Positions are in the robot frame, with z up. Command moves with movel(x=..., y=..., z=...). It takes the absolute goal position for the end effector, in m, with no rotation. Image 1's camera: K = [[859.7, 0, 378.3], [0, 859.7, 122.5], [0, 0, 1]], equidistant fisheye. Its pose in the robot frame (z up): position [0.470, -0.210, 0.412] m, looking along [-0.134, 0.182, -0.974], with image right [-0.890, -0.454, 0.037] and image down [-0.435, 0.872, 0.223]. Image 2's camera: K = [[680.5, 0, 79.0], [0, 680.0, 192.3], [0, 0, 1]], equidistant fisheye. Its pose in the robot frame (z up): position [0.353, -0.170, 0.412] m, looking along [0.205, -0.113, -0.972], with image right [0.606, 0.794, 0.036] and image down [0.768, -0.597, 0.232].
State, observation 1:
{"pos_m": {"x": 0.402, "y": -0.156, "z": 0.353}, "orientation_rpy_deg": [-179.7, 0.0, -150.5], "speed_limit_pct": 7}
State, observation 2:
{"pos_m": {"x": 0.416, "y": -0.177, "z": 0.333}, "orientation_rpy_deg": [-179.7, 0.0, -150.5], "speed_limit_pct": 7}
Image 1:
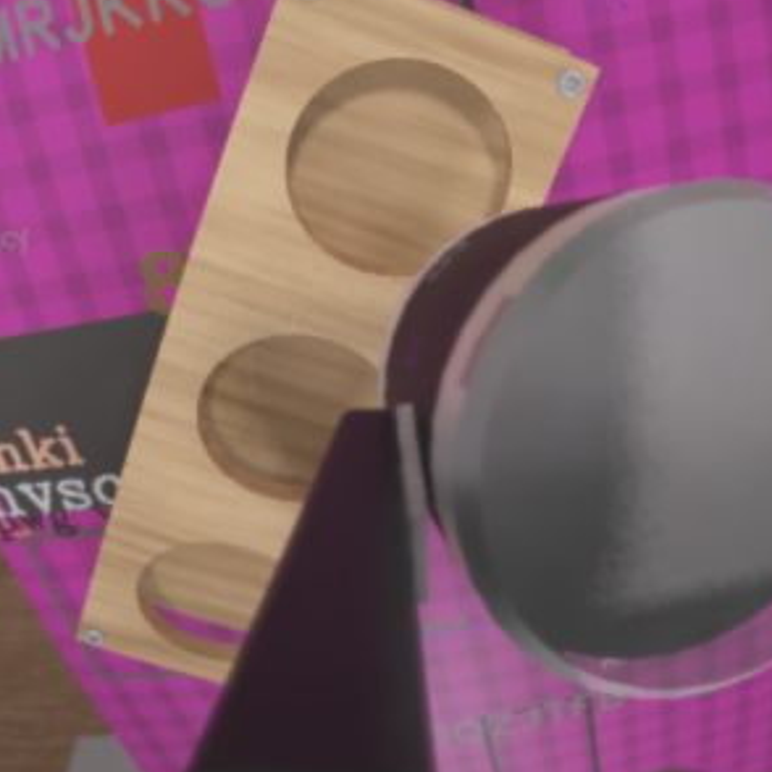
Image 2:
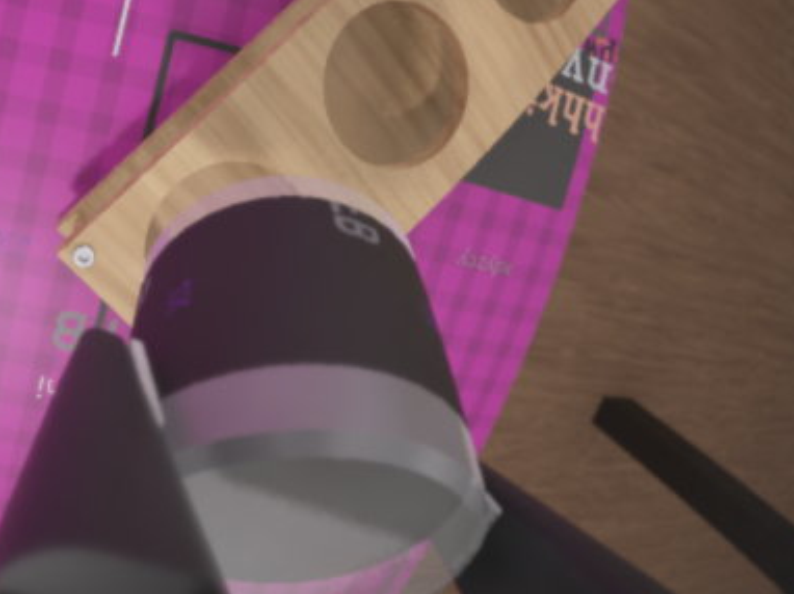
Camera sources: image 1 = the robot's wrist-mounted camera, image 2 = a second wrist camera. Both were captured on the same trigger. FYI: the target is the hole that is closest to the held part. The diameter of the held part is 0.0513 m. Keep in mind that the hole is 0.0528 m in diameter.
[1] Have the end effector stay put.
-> movel(x=0.416, y=-0.177, z=0.333)
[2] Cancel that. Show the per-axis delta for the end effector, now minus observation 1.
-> {"x": 0.014, "y": -0.021, "z": -0.020}
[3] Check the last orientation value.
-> [-179.7, 0.0, -150.5]
